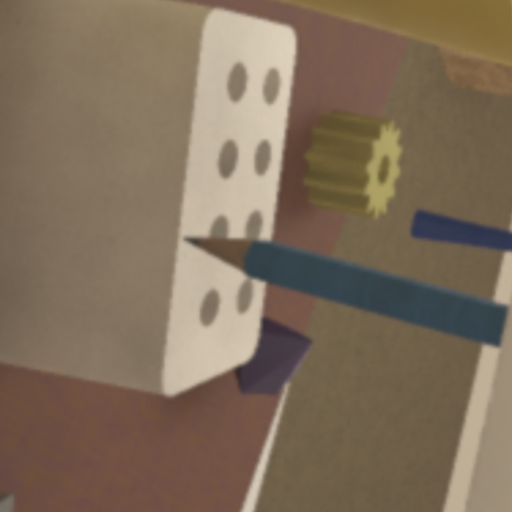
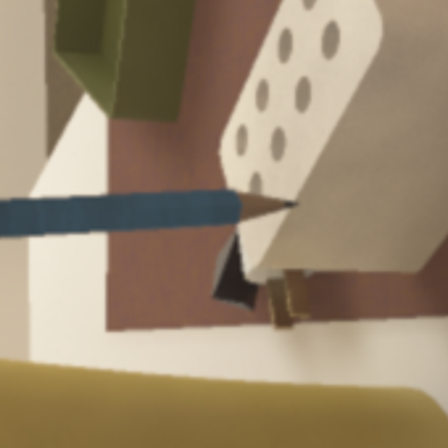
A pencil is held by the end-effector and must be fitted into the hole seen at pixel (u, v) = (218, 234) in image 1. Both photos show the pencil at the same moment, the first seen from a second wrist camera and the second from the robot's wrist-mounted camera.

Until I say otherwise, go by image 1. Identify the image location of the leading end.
(184, 238)
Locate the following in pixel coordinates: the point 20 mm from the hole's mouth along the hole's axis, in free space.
(308, 251)
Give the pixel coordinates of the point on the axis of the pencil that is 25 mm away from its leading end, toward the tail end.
(303, 271)
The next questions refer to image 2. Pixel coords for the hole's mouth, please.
(302, 95)
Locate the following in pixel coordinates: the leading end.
(297, 203)
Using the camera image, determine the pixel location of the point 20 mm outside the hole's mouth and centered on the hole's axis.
(218, 89)
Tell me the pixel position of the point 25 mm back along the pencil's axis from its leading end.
(188, 209)
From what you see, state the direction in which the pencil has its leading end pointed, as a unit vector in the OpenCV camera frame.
[0.94, -0.03, 0.34]
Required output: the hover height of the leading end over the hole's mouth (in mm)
8
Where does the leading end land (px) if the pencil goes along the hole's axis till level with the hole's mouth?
(332, 205)
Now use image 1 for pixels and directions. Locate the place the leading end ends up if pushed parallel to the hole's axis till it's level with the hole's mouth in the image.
(144, 230)
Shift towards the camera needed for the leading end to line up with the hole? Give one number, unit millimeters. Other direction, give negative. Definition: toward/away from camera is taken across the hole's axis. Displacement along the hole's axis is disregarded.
-29
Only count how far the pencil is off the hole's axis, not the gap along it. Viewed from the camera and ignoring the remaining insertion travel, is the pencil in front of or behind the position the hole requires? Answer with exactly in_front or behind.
in_front
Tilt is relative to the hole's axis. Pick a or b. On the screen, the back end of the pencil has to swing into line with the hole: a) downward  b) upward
b
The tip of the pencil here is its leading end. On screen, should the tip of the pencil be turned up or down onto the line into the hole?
down
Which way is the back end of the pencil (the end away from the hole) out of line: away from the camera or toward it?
Toward it
